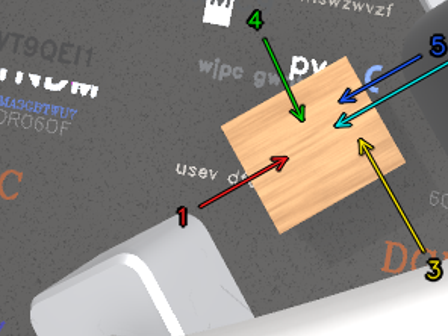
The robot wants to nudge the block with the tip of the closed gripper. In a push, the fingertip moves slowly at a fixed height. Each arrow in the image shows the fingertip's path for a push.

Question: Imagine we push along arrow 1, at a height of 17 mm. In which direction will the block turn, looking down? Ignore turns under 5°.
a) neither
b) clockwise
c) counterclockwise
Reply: a
